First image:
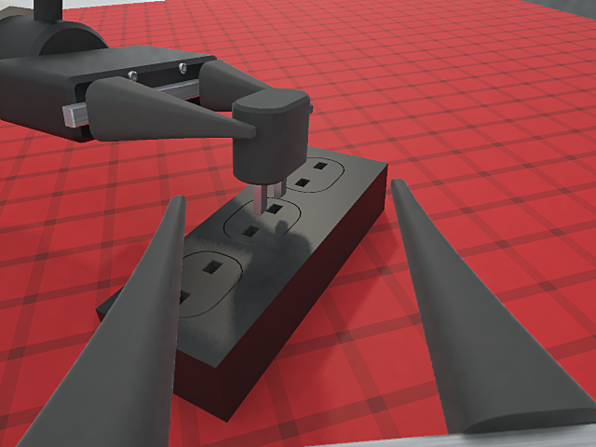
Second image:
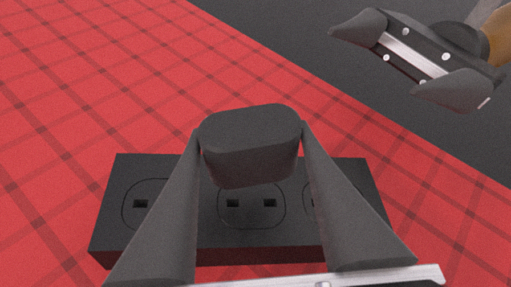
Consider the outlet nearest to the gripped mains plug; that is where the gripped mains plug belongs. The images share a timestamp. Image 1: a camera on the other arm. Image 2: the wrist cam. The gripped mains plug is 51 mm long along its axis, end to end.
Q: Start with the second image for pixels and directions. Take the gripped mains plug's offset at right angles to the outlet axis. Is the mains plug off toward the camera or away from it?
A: away
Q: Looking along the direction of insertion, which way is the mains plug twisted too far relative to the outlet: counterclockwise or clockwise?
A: counterclockwise
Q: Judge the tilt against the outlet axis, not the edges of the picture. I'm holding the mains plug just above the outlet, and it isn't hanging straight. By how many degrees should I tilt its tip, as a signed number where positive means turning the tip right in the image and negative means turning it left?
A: -9°
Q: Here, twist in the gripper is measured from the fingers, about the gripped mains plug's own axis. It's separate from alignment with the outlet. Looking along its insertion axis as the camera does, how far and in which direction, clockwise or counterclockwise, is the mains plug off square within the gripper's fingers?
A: It's 7° counterclockwise off square in the fingers.
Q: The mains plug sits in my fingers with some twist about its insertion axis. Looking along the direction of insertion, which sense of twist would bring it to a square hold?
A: Clockwise
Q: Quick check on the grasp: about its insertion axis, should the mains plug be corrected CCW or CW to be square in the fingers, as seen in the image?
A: CW
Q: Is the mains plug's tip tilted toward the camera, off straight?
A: No.
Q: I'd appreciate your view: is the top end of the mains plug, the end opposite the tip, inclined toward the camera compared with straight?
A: Yes
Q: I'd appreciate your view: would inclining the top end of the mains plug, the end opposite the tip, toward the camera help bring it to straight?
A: No
